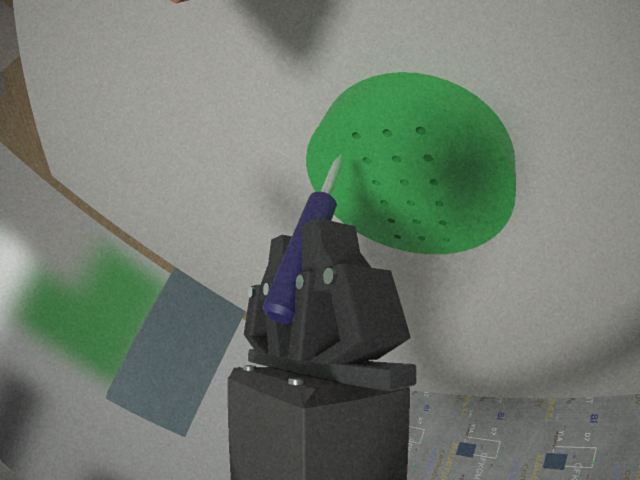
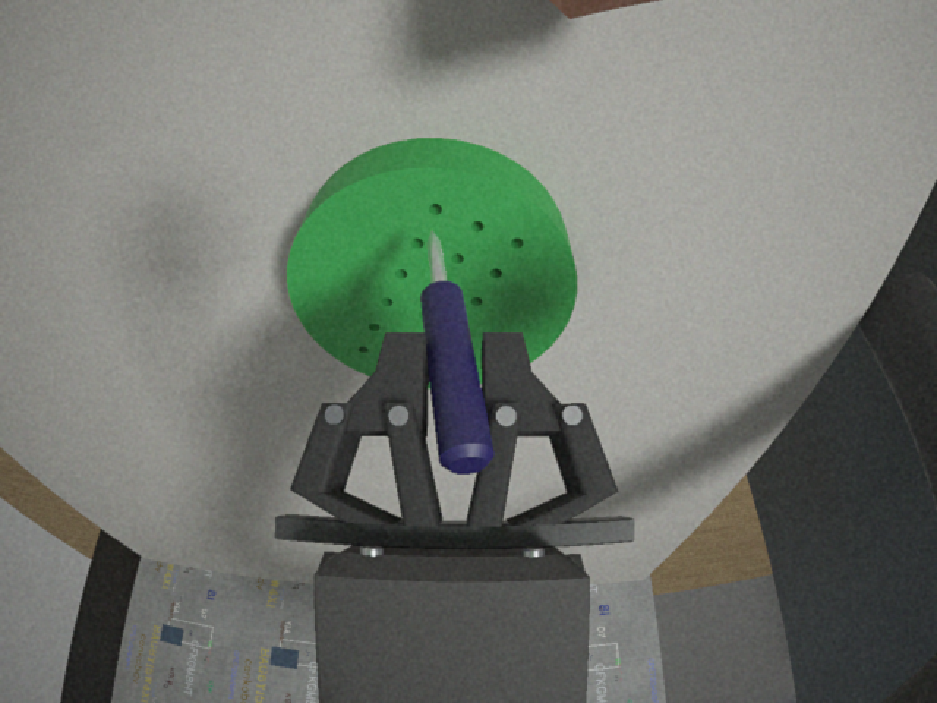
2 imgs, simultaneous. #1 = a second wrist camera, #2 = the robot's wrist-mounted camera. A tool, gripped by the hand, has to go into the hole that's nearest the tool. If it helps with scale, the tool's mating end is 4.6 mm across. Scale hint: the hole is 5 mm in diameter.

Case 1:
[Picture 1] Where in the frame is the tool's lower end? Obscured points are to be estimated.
[341, 155]
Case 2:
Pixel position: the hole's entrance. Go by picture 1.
[356, 135]
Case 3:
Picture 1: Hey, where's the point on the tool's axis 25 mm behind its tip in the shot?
[327, 190]
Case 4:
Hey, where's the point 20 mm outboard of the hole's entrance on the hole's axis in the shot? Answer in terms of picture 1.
[343, 161]
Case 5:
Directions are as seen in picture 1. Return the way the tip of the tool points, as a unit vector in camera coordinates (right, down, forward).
[0.28, -0.76, 0.58]
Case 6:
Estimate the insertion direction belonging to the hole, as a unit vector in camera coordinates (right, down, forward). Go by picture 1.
[0.36, -0.80, 0.48]
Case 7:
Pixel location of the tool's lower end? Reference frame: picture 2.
[431, 231]
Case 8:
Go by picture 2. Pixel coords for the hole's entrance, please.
[435, 209]
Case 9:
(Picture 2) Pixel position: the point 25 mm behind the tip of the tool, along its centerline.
[439, 280]
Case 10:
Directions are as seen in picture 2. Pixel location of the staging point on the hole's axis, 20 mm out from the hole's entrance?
[432, 241]
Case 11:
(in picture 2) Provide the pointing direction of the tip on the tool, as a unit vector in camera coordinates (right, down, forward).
[-0.14, -0.75, 0.65]
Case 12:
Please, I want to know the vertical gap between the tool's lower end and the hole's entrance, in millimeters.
18 mm
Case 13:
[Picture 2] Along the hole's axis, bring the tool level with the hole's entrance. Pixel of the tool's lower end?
[434, 203]
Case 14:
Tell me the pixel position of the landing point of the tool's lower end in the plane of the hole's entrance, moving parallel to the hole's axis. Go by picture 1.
[352, 132]
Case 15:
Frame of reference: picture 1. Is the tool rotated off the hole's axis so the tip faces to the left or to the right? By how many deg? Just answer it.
Left, 3°
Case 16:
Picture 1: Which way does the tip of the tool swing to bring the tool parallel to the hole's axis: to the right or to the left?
Right
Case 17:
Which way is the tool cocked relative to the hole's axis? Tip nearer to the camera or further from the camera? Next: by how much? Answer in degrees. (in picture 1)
Further, 7°
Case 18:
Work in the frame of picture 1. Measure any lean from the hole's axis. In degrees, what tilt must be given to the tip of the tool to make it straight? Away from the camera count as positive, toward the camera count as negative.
-7°
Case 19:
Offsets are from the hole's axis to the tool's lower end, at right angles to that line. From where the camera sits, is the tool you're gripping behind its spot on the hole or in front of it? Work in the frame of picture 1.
In front
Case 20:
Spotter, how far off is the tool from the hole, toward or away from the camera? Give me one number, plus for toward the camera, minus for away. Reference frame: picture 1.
+1 mm
